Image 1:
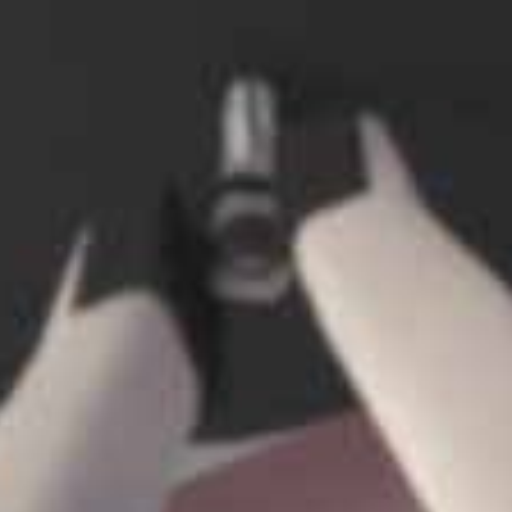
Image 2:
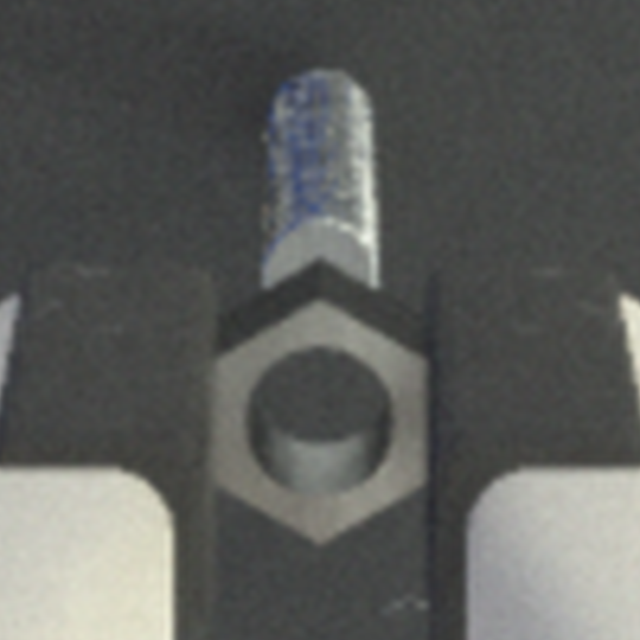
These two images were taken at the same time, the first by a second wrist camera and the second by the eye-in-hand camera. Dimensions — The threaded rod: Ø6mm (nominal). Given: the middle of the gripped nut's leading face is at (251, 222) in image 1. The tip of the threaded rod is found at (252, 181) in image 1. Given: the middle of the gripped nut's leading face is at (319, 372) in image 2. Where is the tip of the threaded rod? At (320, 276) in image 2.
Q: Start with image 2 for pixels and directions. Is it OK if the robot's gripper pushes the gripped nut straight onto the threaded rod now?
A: Yes. It's lined up and straight, so guide it straight on.
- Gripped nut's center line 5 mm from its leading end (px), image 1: (251, 246)
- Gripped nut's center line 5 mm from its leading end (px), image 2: (320, 420)
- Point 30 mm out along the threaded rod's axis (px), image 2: (320, 580)
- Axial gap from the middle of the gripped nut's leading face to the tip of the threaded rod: 0.0099 m
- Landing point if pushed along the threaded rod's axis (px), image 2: (319, 284)
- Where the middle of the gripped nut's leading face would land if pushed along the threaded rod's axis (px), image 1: (251, 178)
